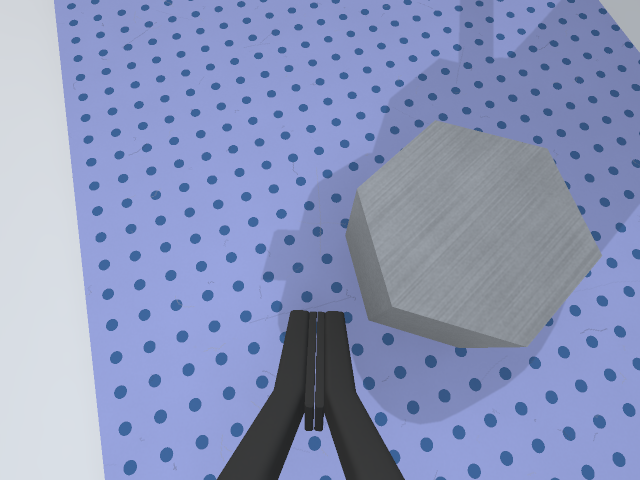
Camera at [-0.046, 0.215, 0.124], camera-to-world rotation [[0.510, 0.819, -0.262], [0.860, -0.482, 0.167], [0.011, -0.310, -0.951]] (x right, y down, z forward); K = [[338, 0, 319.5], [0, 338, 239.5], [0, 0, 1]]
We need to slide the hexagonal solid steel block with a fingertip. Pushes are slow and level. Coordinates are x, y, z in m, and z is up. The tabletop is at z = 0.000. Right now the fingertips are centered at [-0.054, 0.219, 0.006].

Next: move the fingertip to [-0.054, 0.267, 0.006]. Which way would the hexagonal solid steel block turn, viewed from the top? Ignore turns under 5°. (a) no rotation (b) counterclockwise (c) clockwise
a

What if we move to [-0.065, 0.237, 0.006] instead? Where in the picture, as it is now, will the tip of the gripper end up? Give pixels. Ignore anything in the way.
[344, 270]

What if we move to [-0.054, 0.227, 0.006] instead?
[336, 311]

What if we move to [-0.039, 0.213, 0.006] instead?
[324, 374]

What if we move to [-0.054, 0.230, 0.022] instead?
[347, 301]
